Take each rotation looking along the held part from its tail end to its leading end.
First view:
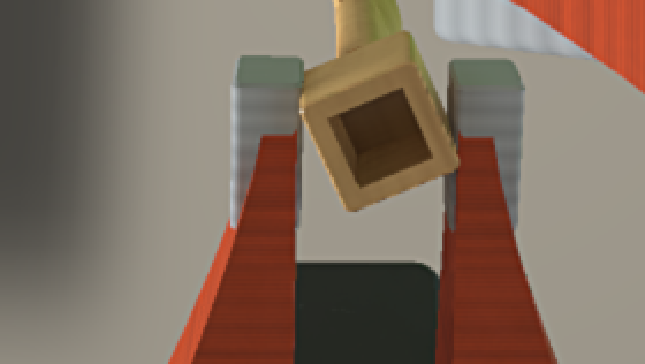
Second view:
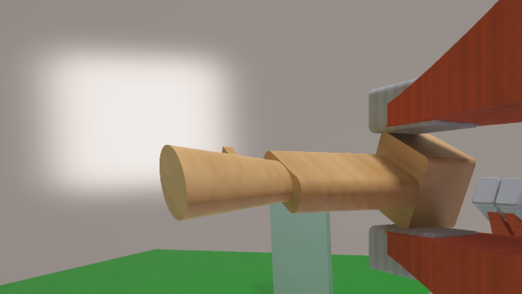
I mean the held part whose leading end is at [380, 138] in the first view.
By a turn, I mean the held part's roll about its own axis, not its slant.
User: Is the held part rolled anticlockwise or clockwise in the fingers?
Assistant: Clockwise
